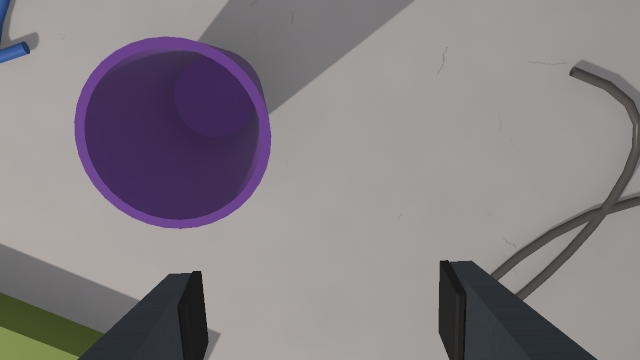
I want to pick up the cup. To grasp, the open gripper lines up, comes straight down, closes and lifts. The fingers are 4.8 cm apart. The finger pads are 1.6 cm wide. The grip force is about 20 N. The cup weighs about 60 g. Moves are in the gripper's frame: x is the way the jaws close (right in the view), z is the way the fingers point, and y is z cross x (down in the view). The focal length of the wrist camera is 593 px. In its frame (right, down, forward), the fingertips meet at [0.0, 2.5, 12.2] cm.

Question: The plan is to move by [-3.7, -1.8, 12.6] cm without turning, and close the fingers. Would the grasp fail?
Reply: No

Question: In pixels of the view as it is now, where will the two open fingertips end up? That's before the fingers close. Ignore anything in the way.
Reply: [162, 117] and [281, 112]
